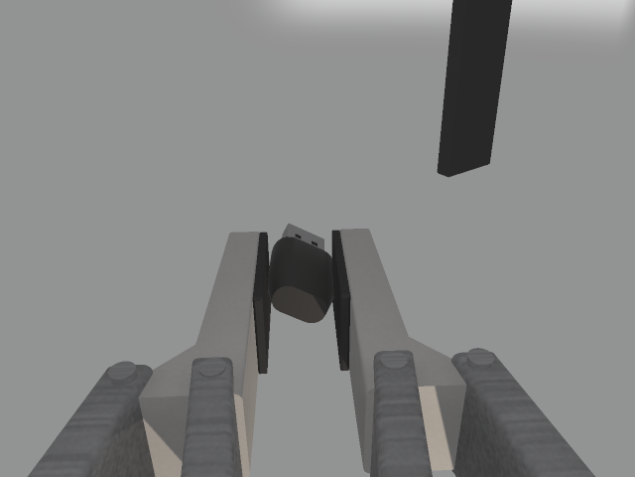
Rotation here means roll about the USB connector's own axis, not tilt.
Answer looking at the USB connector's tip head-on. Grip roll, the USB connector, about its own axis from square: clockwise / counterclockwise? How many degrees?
Counterclockwise, 28 deg
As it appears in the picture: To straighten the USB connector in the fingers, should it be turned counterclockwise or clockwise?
Counterclockwise
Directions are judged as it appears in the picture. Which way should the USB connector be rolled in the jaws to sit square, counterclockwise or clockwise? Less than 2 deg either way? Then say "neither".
Counterclockwise
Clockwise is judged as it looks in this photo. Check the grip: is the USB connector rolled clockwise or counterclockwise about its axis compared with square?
Clockwise
